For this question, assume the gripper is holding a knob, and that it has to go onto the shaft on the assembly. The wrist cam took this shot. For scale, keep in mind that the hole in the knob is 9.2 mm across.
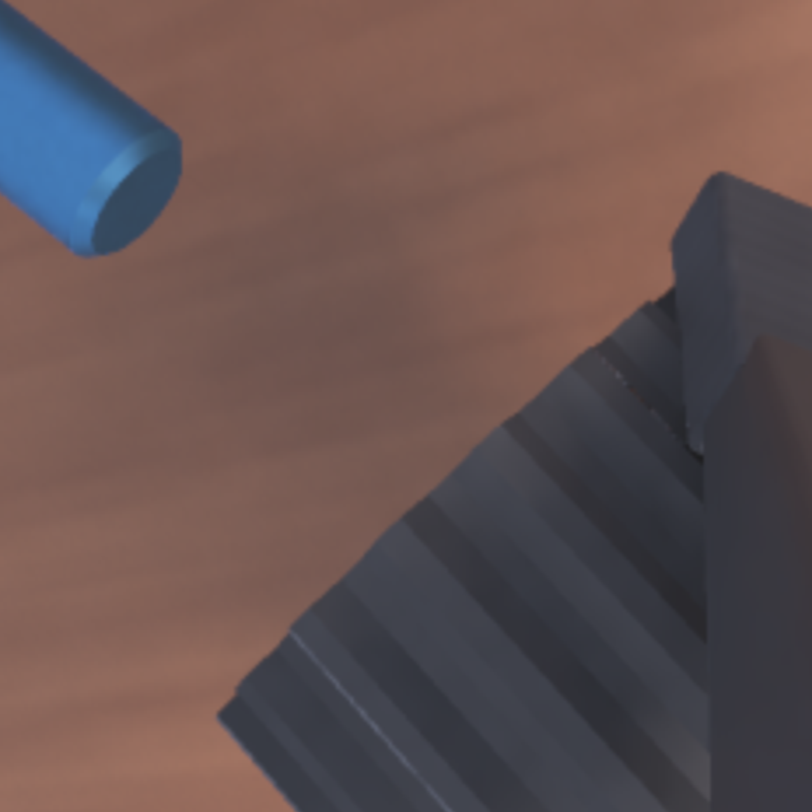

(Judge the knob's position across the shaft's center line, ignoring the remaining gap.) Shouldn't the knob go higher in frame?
Yes

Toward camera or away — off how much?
1.2 mm away from the camera.

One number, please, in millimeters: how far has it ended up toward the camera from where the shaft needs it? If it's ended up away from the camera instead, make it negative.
-1.2 mm

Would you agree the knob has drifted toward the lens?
No

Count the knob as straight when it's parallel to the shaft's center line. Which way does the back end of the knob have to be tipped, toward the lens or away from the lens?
Toward the lens

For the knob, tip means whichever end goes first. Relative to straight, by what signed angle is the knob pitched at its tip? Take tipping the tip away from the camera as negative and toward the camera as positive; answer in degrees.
+6.2°

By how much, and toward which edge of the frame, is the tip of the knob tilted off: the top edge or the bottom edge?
8.8° toward the top edge

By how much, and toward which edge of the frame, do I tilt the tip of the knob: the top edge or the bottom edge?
8.8° toward the bottom edge
